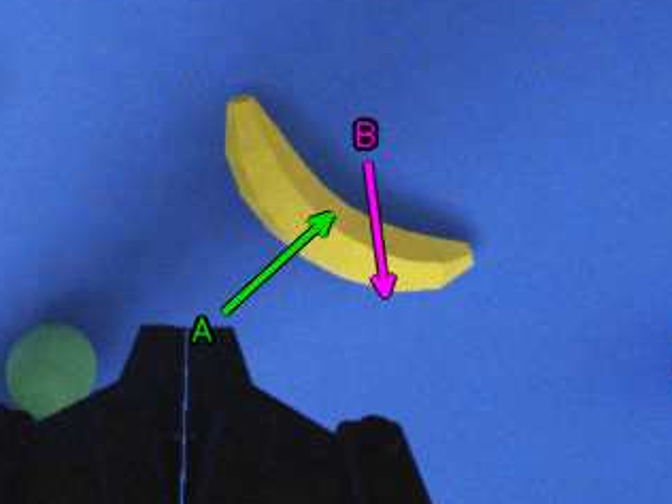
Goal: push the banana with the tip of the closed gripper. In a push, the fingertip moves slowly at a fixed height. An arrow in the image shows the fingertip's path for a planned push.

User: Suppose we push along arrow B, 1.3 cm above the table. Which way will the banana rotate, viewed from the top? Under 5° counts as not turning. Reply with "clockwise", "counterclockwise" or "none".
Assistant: clockwise
